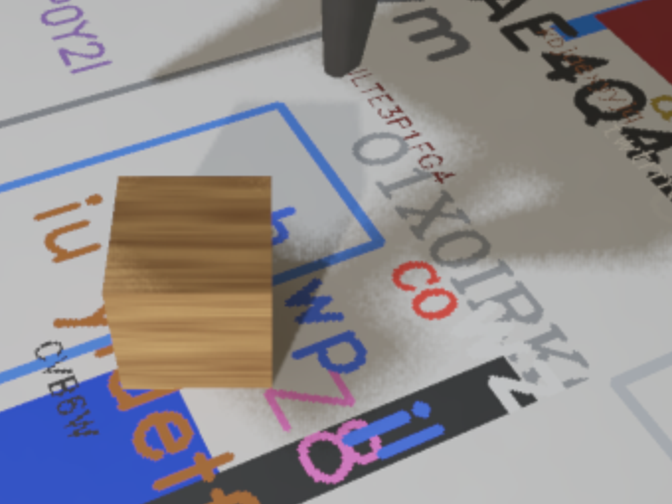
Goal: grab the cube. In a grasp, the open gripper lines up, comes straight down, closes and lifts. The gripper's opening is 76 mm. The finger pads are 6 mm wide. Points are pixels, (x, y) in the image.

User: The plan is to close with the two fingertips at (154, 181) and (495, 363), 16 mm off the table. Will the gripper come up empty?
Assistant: Yes
